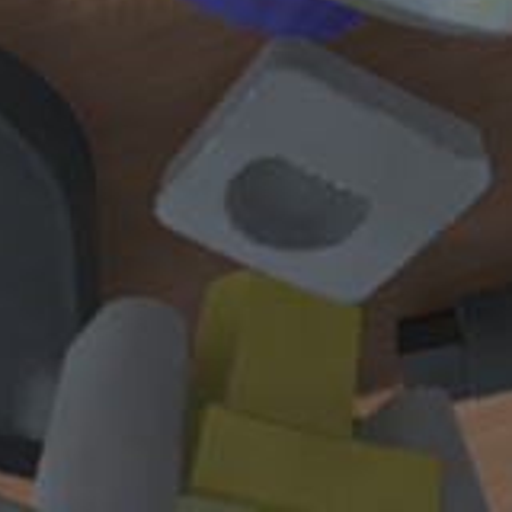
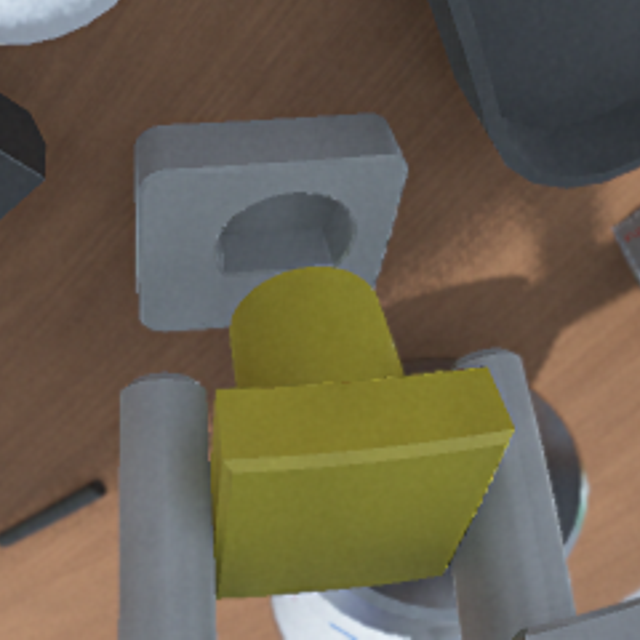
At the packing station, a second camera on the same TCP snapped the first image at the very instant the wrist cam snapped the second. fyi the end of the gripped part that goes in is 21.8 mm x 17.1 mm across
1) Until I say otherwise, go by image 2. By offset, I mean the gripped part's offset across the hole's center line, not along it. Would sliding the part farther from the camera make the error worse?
No

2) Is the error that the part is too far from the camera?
No

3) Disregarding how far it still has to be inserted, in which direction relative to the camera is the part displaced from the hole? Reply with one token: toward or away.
toward

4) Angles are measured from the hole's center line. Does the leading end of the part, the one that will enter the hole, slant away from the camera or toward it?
away

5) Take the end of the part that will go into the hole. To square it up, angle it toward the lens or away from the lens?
Toward the lens

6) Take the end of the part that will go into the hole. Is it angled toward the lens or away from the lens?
Away from the lens
